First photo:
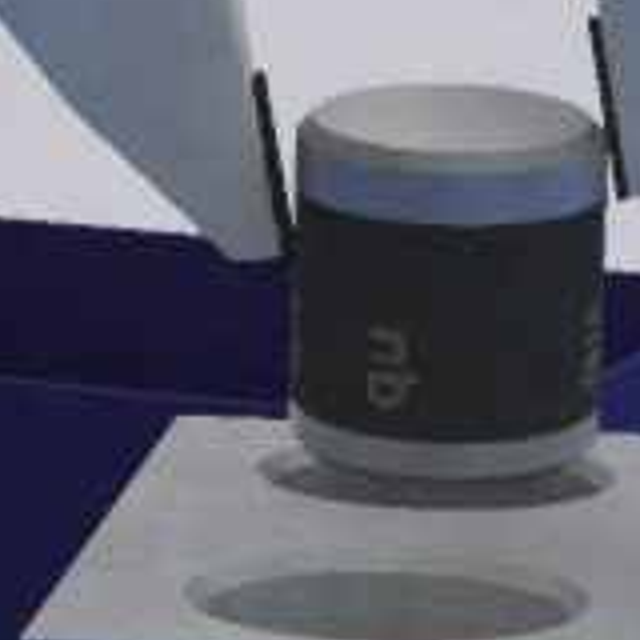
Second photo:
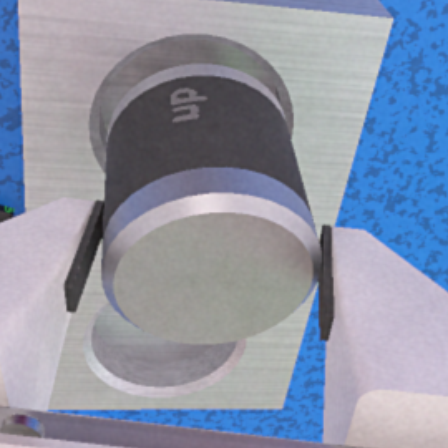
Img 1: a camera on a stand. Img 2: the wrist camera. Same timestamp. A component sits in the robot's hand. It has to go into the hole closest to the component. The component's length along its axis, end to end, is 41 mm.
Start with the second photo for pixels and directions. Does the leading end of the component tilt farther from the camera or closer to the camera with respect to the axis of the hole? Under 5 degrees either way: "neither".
Closer
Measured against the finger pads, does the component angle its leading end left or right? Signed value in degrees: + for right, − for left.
-11
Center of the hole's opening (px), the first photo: (436, 472)
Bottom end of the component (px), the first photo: (443, 444)
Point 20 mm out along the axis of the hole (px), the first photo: (441, 308)
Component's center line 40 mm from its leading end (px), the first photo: (452, 122)
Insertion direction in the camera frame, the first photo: [-0.03, 0.98, 0.19]
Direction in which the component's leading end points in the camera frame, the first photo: [-0.03, 0.95, 0.30]
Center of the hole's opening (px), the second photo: (193, 130)
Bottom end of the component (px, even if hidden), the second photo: (197, 135)
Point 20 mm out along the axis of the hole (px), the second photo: (200, 183)
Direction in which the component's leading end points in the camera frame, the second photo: [-0.11, -0.67, 0.73]
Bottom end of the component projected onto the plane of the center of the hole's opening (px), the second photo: (196, 127)
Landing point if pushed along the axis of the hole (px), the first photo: (442, 471)
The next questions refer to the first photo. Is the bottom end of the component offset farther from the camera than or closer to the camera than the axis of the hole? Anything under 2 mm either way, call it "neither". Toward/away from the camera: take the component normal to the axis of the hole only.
neither
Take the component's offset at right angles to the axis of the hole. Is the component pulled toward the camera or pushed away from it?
pushed
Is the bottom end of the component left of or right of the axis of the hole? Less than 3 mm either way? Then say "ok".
ok
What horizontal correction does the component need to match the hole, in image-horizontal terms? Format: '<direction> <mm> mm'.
left 0.7 mm
